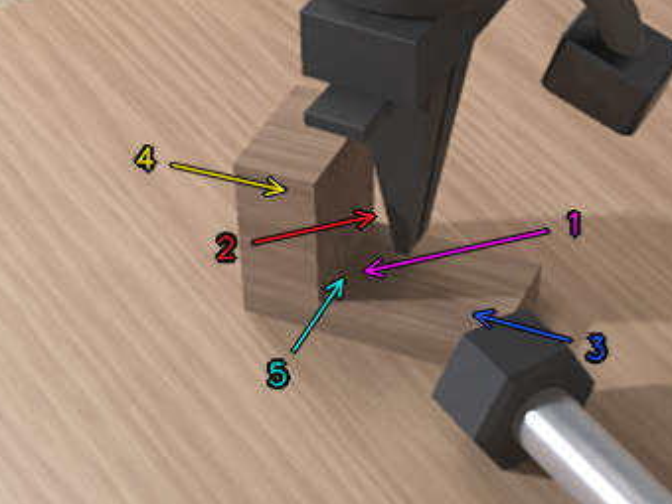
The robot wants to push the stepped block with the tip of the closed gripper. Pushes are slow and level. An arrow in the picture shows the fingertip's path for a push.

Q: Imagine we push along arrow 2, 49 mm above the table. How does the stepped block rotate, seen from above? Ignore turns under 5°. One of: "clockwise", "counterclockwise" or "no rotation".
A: counterclockwise
